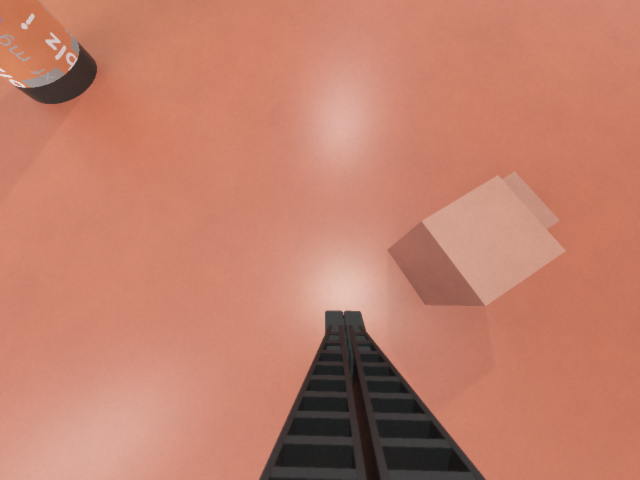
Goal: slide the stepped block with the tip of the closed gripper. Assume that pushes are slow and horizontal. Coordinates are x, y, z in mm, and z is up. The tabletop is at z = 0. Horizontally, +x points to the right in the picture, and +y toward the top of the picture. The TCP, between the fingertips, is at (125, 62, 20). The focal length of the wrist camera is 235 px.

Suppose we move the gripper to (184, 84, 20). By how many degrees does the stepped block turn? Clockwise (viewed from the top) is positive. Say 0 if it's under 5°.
-14
